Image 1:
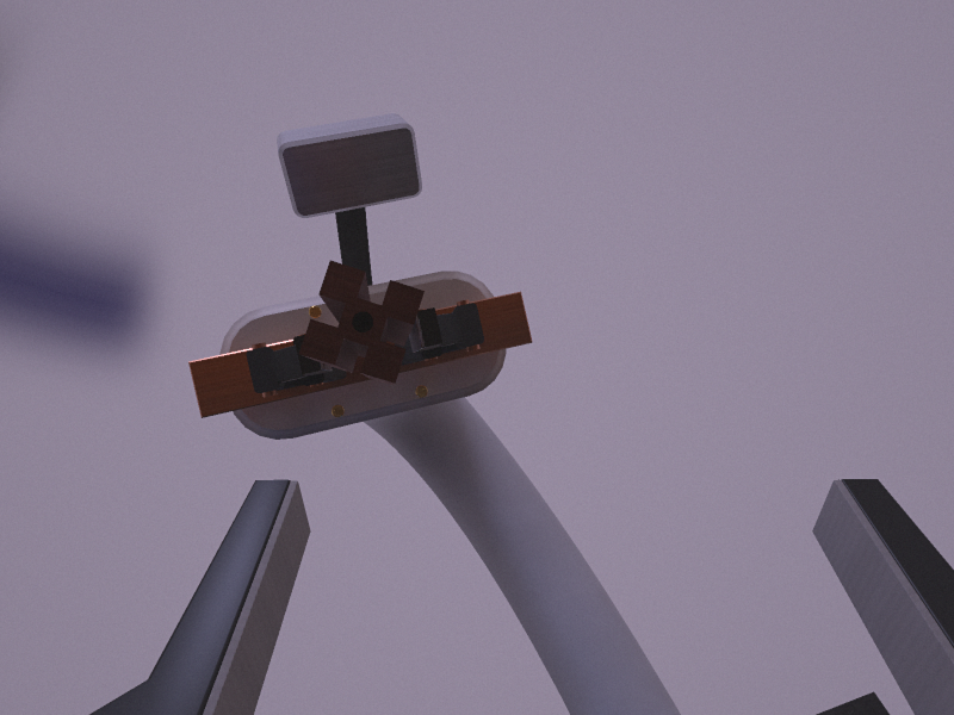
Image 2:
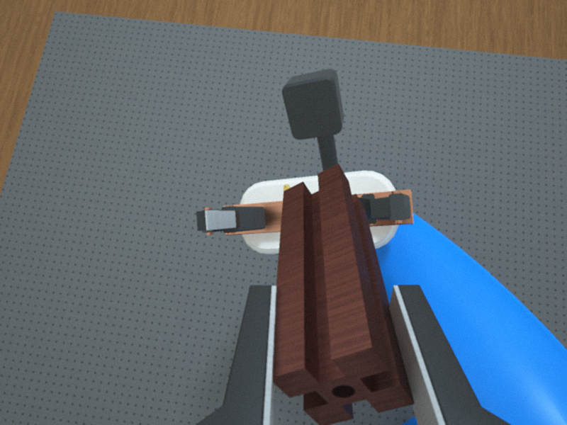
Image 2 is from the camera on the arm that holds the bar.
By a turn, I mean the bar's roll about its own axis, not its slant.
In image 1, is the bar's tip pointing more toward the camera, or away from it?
toward
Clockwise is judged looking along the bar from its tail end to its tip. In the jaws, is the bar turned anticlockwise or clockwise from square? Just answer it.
anticlockwise
